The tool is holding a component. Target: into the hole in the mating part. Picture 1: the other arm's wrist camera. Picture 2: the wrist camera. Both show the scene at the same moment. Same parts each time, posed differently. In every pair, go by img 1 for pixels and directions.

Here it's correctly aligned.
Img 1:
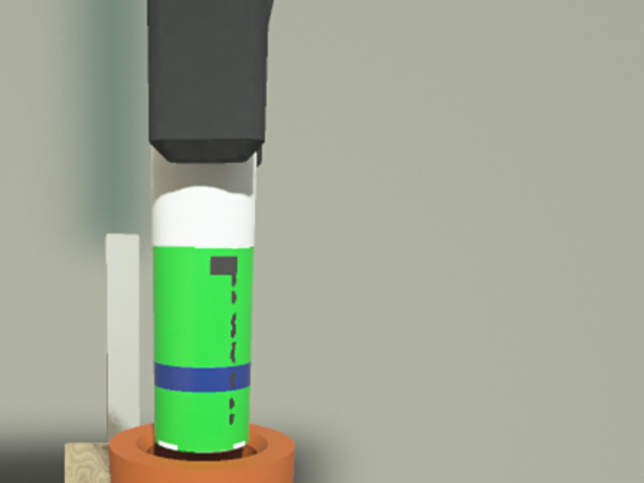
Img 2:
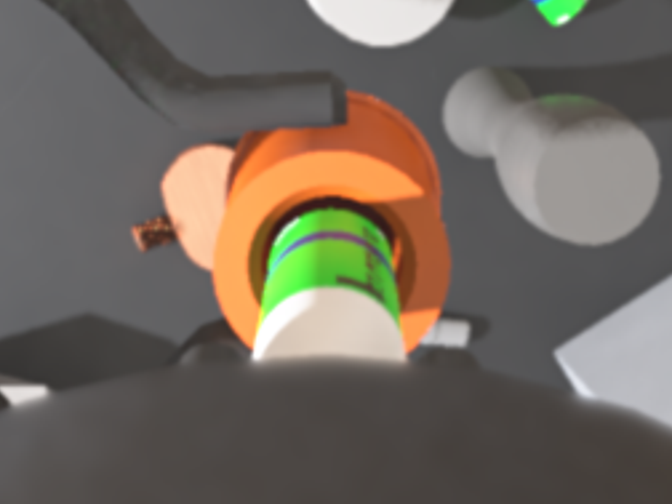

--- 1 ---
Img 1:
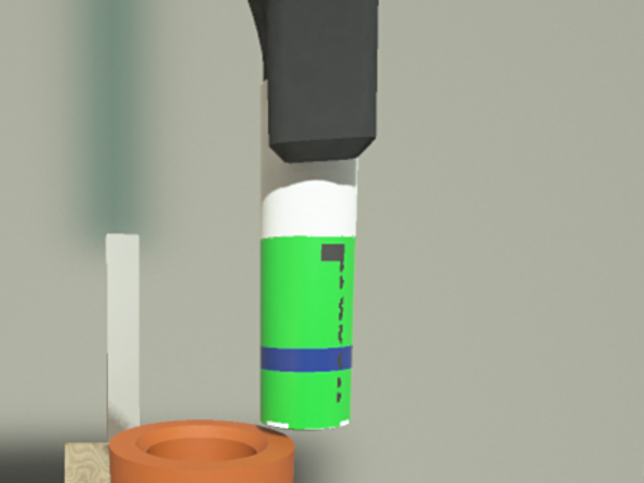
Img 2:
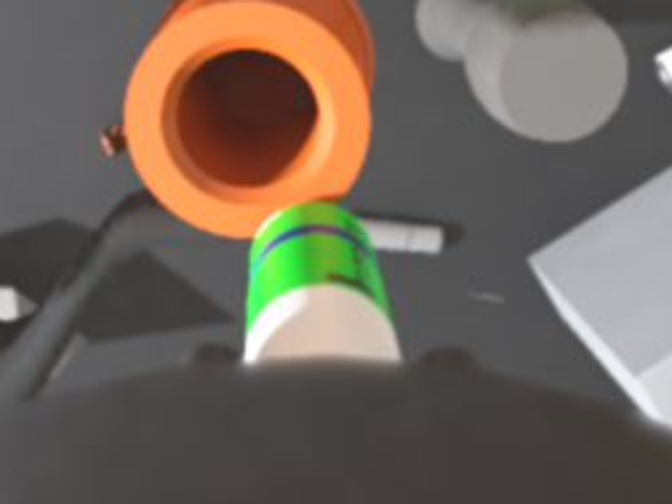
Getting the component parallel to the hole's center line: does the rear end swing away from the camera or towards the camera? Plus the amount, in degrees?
3° towards
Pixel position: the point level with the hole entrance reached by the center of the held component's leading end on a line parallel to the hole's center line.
[304, 431]

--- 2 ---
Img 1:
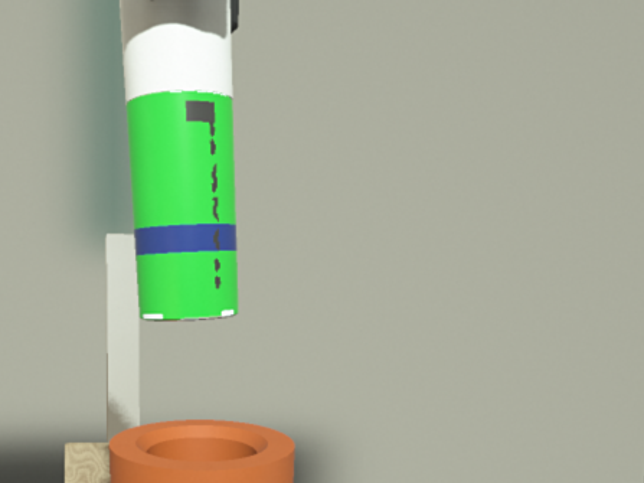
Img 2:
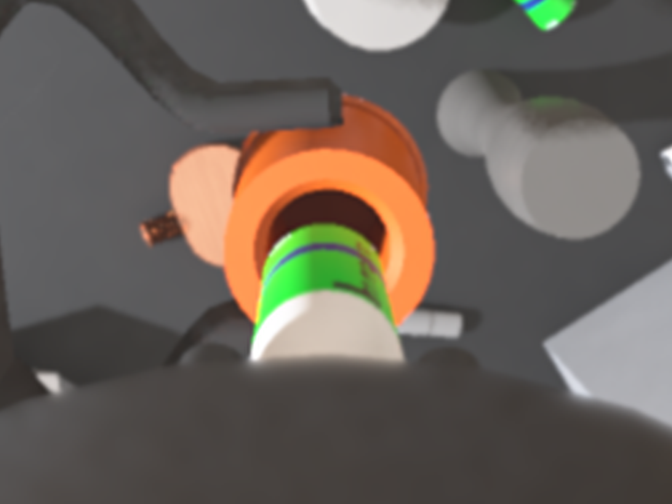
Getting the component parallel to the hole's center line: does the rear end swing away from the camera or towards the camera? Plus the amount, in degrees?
1° towards
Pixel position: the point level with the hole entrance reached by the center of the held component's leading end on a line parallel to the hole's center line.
[188, 442]
